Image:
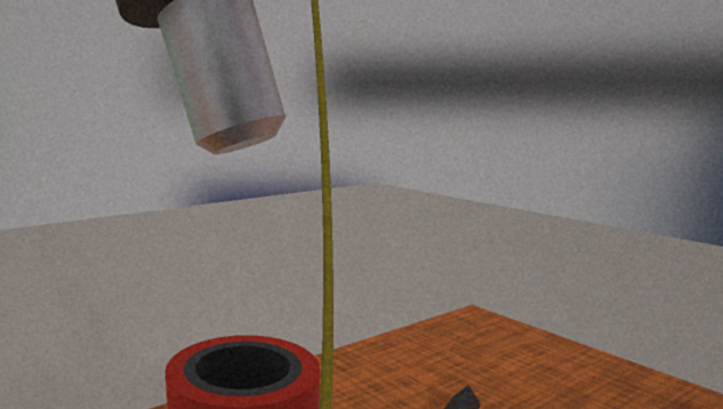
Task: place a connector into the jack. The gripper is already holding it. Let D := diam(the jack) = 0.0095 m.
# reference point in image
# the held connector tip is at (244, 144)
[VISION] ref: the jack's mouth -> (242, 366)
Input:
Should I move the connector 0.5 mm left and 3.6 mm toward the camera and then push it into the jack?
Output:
No. Tilt the connector's tail end 16 degrees right and 11 degrees toward the camera, pivoting on its tip. Then make that move, and push it straight in.
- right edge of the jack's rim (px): (290, 365)
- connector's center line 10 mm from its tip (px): (213, 37)
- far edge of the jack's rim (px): (242, 346)
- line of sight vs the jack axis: 63 degrees
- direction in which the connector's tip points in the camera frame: [0.28, 0.95, 0.13]
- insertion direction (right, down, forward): [0.00, 0.95, 0.31]
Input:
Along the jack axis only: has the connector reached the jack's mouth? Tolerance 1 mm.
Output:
no
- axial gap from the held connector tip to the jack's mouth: 21.2 mm
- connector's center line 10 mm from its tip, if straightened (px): (243, 28)
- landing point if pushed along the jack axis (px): (247, 350)
